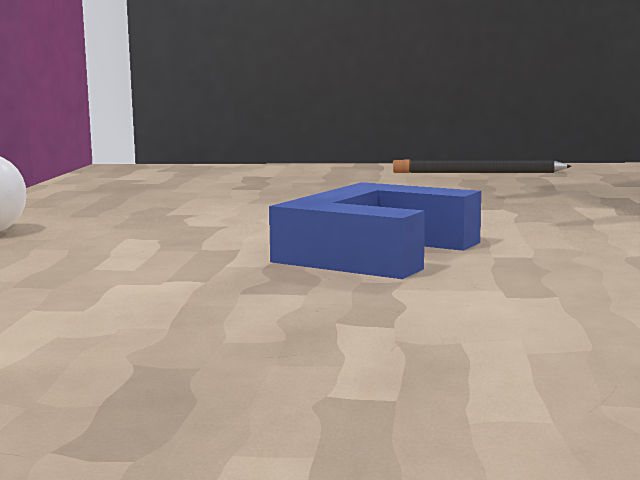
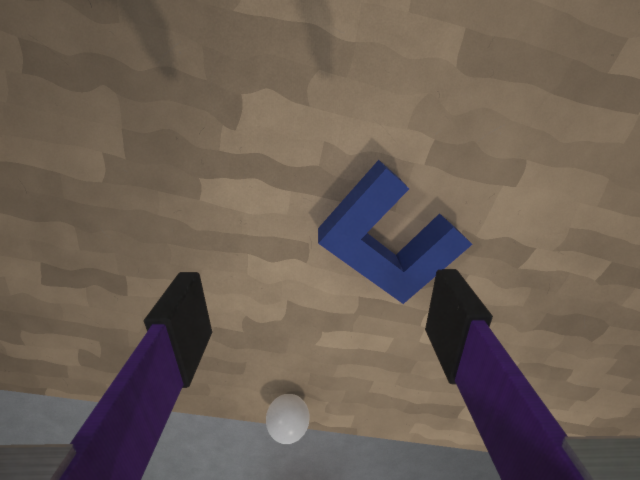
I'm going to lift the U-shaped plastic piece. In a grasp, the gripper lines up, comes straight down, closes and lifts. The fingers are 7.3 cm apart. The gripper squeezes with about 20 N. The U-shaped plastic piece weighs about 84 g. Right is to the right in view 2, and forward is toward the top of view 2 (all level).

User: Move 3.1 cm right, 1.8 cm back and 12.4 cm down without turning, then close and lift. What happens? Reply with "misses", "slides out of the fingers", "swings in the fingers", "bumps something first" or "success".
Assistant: success
